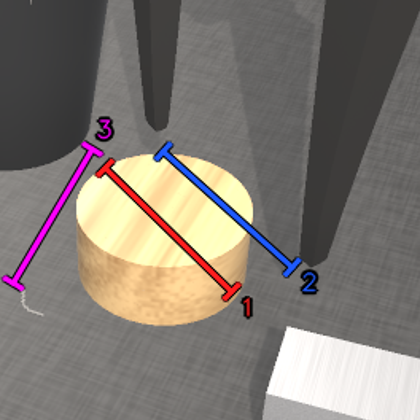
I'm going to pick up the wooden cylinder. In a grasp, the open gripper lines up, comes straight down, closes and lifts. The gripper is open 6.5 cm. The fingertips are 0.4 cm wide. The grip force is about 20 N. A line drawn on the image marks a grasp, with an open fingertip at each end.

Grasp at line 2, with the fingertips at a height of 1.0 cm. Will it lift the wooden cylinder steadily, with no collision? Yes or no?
No
